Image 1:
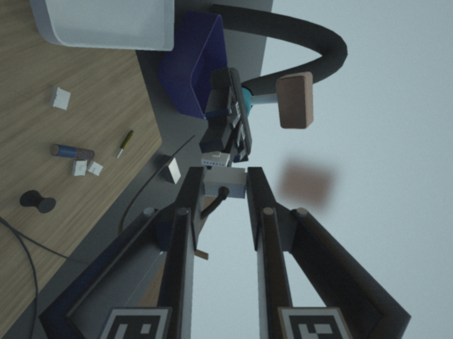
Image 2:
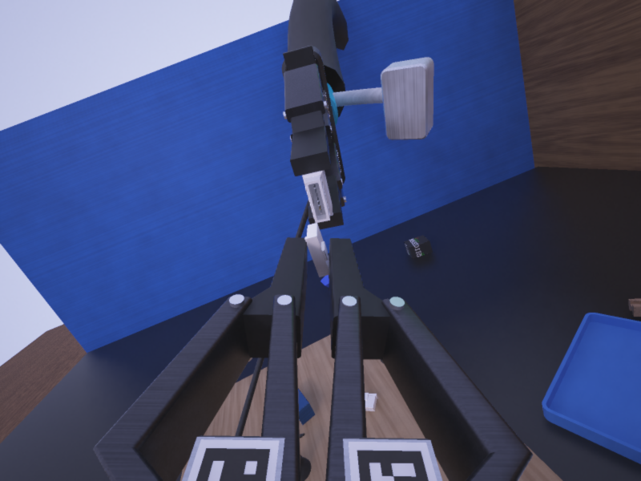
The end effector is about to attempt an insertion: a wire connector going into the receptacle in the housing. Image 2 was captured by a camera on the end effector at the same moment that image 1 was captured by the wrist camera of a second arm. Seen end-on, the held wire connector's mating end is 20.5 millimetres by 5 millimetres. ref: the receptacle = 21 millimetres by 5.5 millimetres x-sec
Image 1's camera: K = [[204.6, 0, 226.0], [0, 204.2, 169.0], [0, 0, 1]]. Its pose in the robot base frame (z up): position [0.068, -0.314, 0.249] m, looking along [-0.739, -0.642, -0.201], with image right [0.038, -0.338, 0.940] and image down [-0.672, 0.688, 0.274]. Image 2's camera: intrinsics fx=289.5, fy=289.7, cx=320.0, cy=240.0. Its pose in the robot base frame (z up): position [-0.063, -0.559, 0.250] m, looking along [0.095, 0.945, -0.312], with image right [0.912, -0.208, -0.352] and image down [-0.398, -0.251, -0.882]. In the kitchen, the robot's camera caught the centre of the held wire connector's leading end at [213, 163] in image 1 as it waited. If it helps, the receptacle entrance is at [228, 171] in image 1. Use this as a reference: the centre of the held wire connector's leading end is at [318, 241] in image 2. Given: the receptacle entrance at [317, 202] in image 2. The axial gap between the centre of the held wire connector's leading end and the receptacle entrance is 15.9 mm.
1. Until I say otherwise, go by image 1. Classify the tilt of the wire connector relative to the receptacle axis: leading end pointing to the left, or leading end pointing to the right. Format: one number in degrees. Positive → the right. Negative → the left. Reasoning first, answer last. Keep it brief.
Leading end at [213, 163]
10 mm back along its center line: [216, 157]
If it were straight, that would be at [215, 158]
The difference has a component of 0.2 px to the right
At about 1.19 px/mm, that's 0.2 / 1.19 = 0.2 mm
Its back end leans asin(0.2 / 10) = 1° that way, so its leading end points to the left
Final answer: -1
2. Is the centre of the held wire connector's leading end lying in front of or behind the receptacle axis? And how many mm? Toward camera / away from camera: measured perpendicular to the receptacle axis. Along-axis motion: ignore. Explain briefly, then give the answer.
Image 1: leading end at [213, 163], receptacle at [228, 171]
Image 2: leading end at [318, 241], receptacle at [317, 202]
Let g be the gap along the axis, d the offset away from image 1's camera, and s the offset to the right in image 1
s ≈ -12.9 mm
In image 1 it looks 3.5 mm out along the axis: 0.52 g - 0.85 d - 0.07 s = 3.5
In image 2 it looks 19.5 mm out along the axis: 0.4 g + 0.5 d - 0.77 s = 19.5
Solving: g = 15.7 mm, d = 6.6 mm
Final answer: 6.6 mm behind
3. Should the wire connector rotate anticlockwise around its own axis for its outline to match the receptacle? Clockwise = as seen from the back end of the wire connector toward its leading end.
no
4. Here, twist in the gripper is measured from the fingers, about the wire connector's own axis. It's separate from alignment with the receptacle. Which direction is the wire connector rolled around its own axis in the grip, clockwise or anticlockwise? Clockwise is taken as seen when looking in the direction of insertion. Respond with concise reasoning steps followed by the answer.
Across its leading end, its midline runs from [201, 161] to [226, 165]
Square in the fingers, that would run from [201, 165] to [225, 161]
So it's rolled about 18° anticlockwise
Final answer: anticlockwise
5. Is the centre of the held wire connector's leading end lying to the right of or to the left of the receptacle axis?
left
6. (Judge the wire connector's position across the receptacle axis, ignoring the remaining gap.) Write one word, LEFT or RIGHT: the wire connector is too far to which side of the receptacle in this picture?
LEFT
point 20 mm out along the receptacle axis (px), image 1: [231, 159]
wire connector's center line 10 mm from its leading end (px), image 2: [318, 251]
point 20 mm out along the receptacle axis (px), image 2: [316, 219]
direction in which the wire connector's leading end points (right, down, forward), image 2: [0.01, -0.49, 0.87]
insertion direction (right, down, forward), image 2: [0.01, -0.51, 0.86]
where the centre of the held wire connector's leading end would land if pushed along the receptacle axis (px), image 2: [318, 226]
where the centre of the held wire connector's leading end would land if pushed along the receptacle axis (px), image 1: [209, 173]
